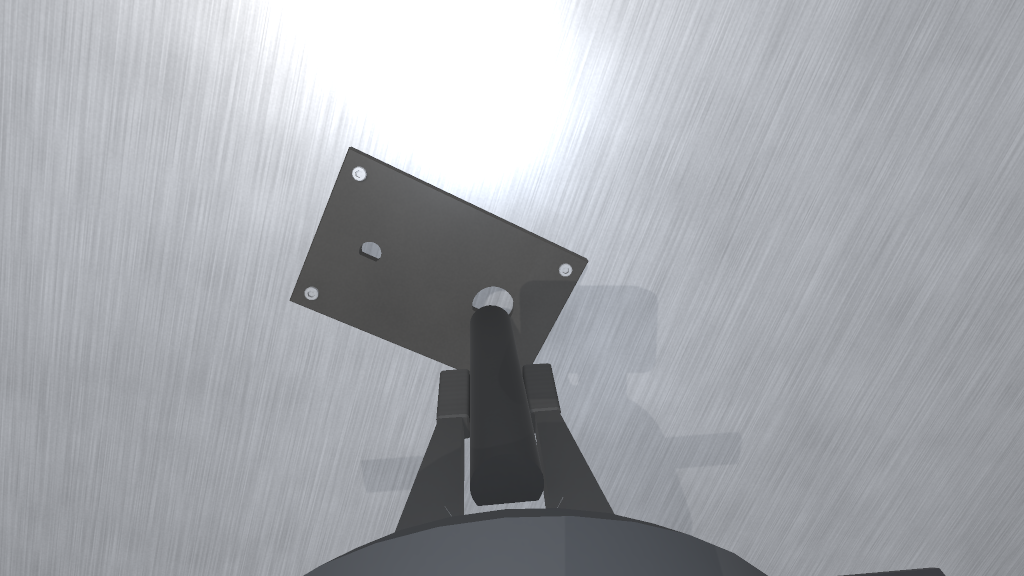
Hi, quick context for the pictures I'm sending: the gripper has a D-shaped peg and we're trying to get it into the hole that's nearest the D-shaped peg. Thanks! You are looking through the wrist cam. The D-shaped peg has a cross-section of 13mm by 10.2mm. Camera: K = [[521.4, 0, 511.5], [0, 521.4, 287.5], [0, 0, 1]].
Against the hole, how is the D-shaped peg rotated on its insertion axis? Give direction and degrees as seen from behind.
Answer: Anticlockwise 29°
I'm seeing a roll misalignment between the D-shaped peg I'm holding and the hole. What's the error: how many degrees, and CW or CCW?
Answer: 29° CCW
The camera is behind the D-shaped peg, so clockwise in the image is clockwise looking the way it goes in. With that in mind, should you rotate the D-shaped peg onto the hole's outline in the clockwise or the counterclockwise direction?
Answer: Rotate it in the clockwise direction.
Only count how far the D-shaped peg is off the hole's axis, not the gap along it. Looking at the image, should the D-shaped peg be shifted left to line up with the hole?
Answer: No
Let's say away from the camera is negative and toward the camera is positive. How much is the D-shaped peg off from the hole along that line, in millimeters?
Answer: -5 mm
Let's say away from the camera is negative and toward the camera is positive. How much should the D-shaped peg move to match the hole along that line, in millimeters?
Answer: +5 mm
